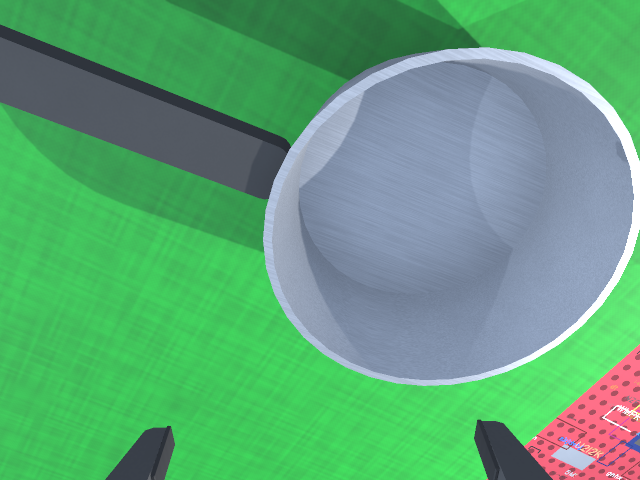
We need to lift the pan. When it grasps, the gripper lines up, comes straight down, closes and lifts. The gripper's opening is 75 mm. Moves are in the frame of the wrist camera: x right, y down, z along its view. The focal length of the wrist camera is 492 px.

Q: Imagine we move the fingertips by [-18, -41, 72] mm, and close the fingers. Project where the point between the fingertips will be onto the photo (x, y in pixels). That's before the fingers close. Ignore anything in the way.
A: [276, 255]

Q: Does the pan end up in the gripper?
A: No.

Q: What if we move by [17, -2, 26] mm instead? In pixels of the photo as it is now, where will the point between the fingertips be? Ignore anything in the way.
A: [380, 390]

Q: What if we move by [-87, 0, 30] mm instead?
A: [43, 393]
